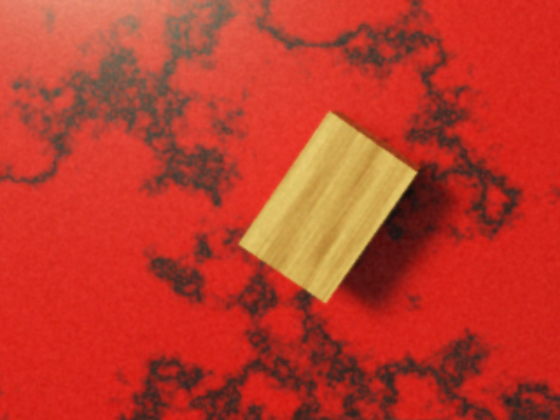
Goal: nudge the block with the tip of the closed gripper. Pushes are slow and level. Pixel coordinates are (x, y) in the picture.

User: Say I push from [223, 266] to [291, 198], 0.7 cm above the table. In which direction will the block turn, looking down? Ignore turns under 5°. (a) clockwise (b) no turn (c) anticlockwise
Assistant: a
